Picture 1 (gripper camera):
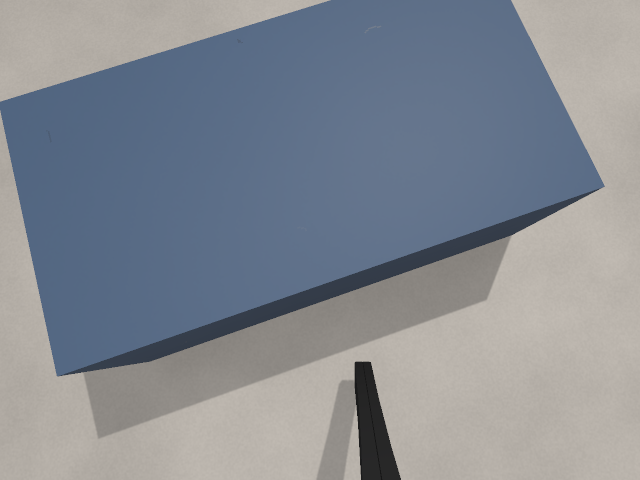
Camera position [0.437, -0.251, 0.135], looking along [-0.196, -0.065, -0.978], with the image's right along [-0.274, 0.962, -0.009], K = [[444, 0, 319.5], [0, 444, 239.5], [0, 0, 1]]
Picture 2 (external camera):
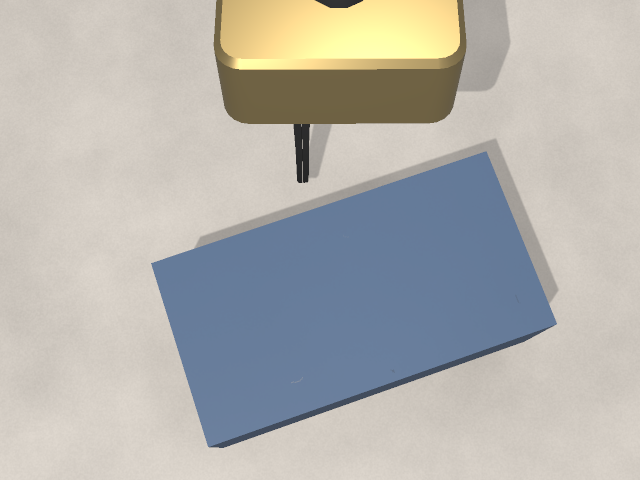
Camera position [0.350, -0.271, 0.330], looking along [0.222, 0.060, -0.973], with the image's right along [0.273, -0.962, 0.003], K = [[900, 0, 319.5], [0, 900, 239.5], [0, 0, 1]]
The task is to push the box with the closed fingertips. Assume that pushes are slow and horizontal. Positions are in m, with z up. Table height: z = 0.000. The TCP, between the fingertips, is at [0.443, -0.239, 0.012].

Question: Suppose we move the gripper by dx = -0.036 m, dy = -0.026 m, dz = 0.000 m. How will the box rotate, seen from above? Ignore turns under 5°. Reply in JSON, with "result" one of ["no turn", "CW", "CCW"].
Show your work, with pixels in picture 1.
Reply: The push goes from [362, 370] to [306, 217].
In picture 1, it goes mostly up.
The center of mass is at [299, 180]. Projected to the push's height, it's at [301, 192].
The push's line passes through the center of mass.
Pushing up, through the center of mass, slides it with almost no turn.
Answer: {"result": "no turn"}
